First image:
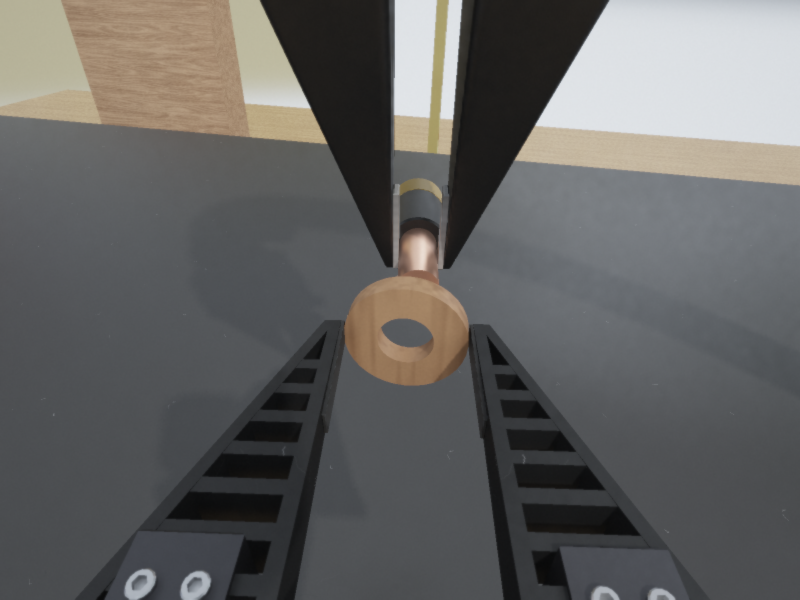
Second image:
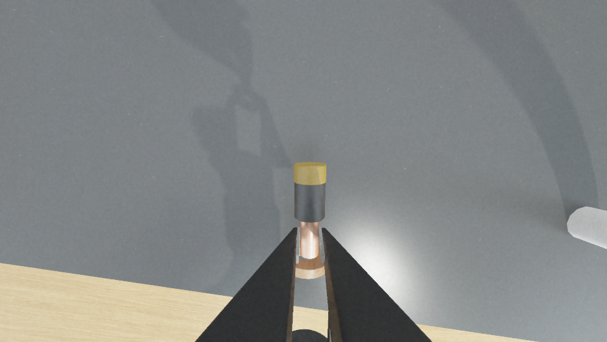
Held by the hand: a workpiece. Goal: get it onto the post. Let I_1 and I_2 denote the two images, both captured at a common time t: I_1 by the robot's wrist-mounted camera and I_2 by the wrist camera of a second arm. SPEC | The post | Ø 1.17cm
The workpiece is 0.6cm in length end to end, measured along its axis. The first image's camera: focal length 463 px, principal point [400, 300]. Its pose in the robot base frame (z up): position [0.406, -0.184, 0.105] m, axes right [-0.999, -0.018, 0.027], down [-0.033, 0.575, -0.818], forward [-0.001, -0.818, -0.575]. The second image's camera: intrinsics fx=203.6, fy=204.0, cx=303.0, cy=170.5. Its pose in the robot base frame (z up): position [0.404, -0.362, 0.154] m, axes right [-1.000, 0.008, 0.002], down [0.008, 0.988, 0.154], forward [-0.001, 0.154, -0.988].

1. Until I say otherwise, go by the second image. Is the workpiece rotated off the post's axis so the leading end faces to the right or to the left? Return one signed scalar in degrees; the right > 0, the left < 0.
6

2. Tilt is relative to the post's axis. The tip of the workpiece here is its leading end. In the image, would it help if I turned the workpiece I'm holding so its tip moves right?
No

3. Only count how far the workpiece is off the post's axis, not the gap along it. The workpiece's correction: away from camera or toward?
Toward the camera.

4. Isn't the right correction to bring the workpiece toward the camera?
Yes
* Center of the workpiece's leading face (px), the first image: [407, 326]
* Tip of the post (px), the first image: [418, 287]
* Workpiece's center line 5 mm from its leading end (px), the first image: [405, 338]
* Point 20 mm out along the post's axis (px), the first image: [418, 334]
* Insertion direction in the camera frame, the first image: [0.03, -0.59, 0.81]
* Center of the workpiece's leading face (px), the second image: [305, 253]
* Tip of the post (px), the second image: [309, 253]
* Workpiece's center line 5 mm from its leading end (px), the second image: [304, 260]
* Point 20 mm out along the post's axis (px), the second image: [308, 281]
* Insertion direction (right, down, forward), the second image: [0.00, -0.99, -0.17]
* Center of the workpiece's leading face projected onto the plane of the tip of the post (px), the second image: [305, 245]
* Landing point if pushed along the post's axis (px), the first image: [408, 313]
